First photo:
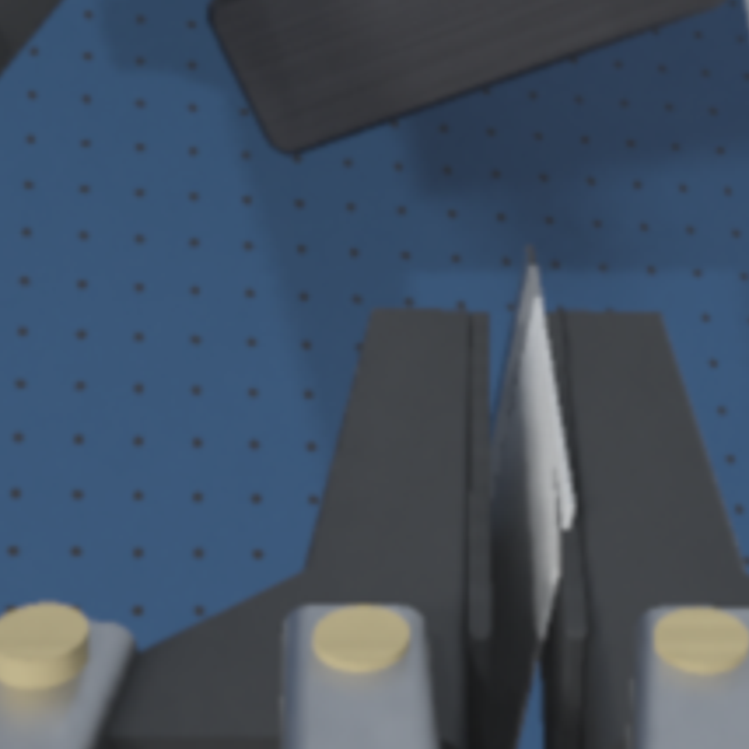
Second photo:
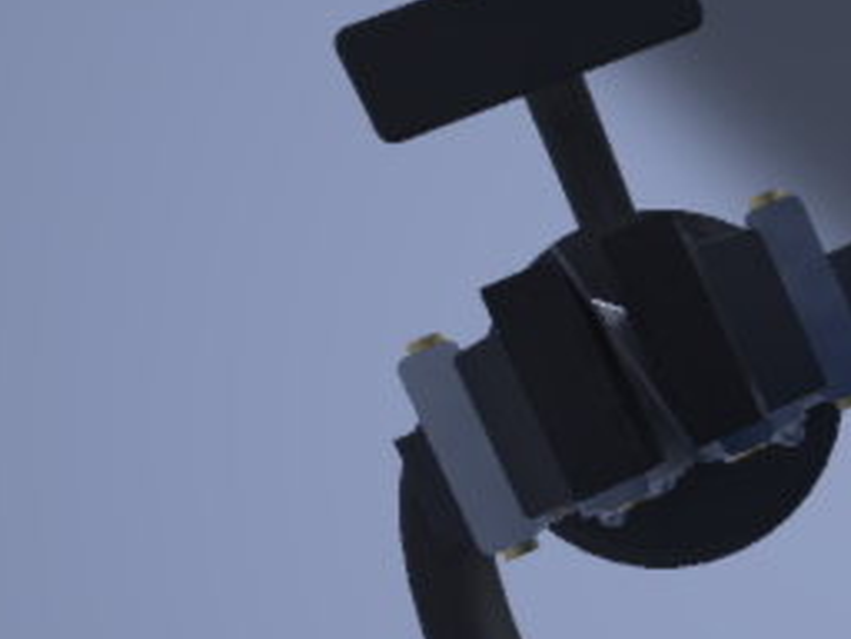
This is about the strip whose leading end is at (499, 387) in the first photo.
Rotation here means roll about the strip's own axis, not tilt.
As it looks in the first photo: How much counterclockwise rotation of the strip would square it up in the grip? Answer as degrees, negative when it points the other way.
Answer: 10
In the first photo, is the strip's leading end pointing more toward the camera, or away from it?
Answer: away
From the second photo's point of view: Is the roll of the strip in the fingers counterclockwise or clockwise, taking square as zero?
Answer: counterclockwise
